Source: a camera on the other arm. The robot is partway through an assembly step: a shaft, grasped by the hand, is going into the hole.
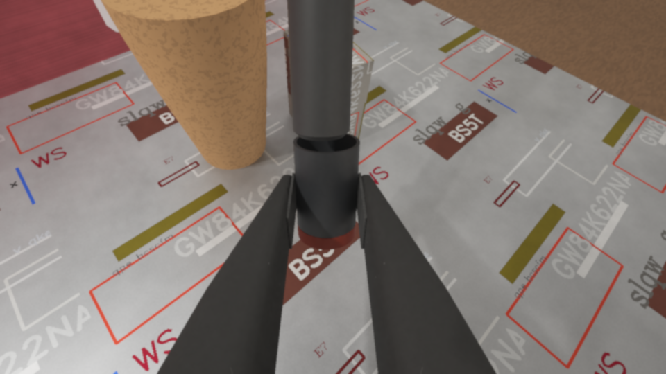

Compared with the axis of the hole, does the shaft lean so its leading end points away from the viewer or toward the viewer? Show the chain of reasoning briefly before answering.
If it were straight, the shaft would be seen about 72° from end-on
It's seen about 74° from end-on
Its back end leans 74 - 72 = 2° away from the viewer, so its leading end points toward the viewer
Answer: Toward
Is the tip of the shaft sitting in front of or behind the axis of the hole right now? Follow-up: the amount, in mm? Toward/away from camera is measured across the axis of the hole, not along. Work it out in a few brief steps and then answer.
Leading end at (321, 134), hole at (326, 140)
Gap along the axis ≈ 5.6 mm
Pushed straight in, it lands at (321, 147)
Its miss has a component of 6.9 px toward the viewer
Scale that way ≈ 0.87 px/mm
Offset = 6.9 / 0.87 = 7.9 mm
Answer: In front, 7.9 mm
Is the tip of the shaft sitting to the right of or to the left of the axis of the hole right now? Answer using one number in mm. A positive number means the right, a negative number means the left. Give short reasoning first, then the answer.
Leading end at (321, 134), hole at (326, 140)
Gap along the axis ≈ 5.6 mm
Pushed straight in, it lands at (321, 147)
Its miss has a component of 5.0 px to the left
Scale that way ≈ 2.5 px/mm
Offset = 5.0 / 2.5 = 2.0 mm
Answer: -2.0
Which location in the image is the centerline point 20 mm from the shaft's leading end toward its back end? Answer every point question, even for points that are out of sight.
(321, 79)
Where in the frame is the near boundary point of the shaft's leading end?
(321, 141)
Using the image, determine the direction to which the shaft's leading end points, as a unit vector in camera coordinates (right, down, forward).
[0.00, 0.90, 0.43]
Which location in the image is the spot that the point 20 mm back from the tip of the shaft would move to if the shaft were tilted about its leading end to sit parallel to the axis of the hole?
(321, 79)
